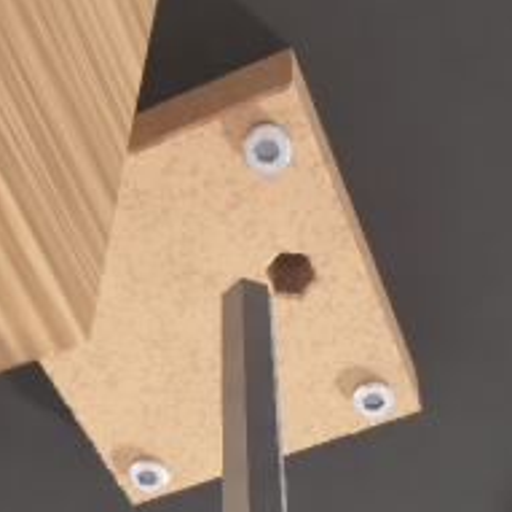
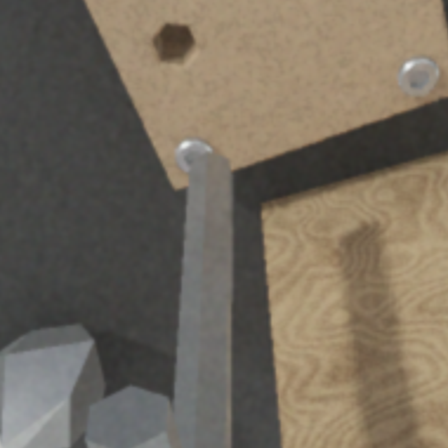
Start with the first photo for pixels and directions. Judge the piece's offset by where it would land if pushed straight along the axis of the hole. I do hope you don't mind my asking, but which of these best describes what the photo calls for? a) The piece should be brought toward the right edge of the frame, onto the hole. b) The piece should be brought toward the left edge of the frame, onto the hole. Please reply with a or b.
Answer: a
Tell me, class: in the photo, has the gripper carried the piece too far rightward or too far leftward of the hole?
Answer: It has carried it too far leftward.
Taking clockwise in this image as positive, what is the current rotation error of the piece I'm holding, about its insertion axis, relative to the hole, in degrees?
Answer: +11°
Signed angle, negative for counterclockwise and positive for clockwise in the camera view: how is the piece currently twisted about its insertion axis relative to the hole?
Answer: 11°
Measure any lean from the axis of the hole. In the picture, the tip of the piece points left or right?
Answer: left
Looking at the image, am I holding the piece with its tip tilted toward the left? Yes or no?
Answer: Yes
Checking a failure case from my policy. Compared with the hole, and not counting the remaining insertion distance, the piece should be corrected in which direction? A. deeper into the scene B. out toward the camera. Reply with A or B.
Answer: A
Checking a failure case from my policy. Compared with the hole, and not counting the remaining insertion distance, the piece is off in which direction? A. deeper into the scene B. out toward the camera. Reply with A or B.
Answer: B
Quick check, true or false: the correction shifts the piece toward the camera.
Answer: False
